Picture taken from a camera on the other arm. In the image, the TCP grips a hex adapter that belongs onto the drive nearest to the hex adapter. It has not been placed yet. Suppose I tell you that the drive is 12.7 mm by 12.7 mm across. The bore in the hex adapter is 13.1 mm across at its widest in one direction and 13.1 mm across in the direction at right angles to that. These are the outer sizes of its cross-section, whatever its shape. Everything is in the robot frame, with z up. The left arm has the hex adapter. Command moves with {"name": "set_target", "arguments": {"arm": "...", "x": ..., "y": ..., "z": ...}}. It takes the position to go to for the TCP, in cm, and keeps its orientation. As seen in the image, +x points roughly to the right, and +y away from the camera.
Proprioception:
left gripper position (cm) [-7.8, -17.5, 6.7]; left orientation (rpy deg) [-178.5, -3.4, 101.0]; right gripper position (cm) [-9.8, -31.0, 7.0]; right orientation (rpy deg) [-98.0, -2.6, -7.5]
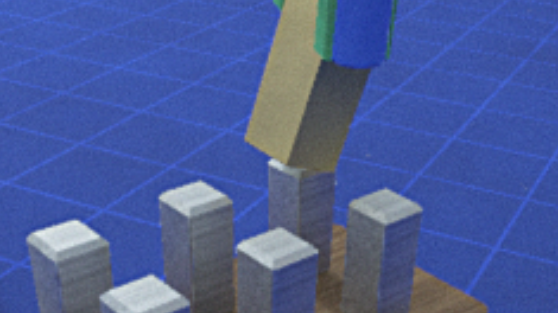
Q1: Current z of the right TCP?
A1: 7.0 cm
